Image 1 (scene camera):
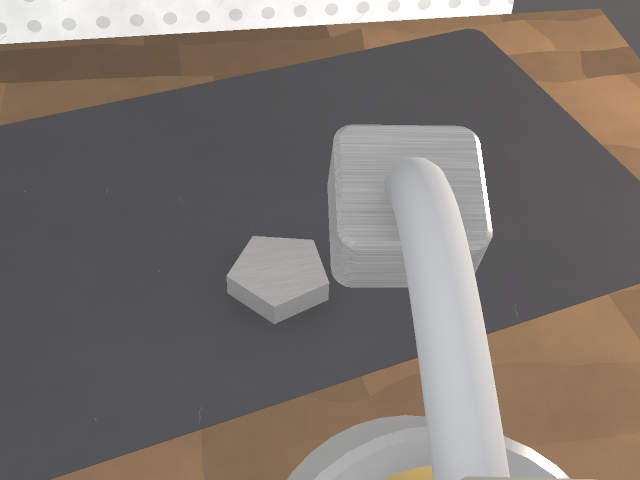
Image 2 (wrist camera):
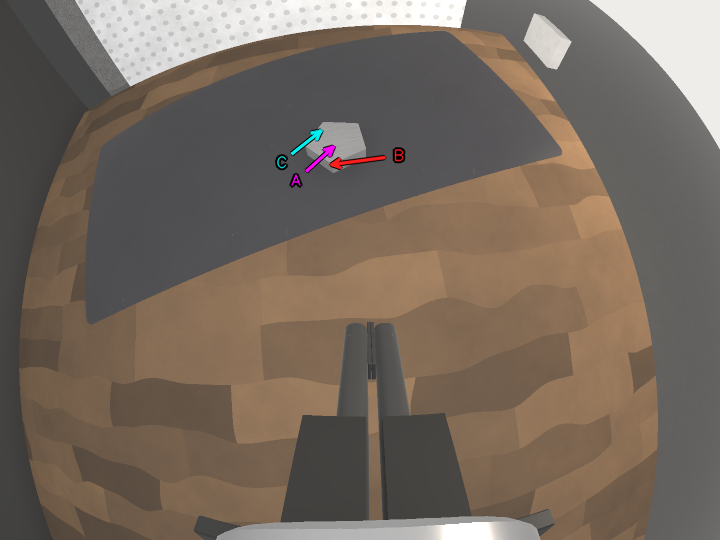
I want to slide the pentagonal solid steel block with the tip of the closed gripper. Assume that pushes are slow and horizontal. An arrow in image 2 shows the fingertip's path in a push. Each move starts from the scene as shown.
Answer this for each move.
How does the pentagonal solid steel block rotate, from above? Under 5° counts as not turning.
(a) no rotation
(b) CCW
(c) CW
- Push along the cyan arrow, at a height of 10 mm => c
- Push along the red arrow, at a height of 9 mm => c
